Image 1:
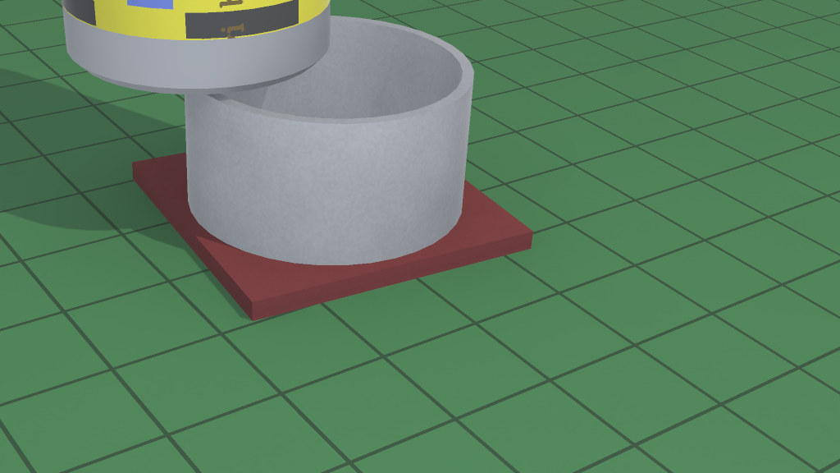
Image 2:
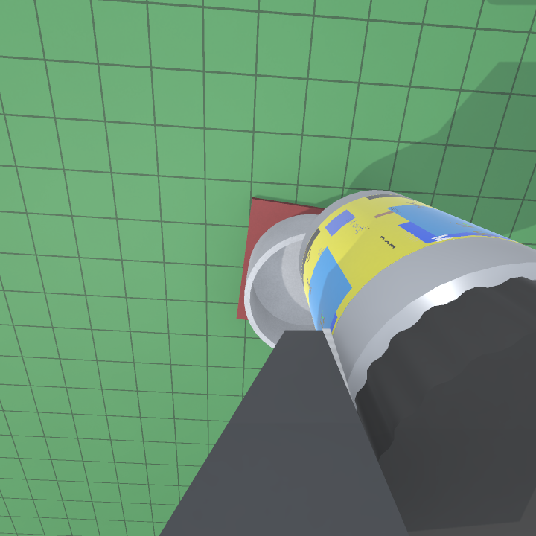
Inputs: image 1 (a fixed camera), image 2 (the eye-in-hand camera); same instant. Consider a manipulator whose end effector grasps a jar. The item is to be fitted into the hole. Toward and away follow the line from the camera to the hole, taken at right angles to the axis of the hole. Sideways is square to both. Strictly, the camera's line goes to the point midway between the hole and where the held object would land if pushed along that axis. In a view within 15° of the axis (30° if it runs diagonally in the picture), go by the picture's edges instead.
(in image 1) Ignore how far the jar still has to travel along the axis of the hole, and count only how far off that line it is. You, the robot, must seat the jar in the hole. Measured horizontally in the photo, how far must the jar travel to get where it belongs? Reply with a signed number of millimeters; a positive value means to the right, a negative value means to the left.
+27.0 mm
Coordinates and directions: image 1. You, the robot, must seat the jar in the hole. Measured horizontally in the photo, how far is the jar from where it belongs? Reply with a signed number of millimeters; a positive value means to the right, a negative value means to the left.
-27.0 mm
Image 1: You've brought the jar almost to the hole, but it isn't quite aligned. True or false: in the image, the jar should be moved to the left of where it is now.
False
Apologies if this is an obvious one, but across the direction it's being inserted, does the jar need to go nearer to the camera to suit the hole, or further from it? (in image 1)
nearer
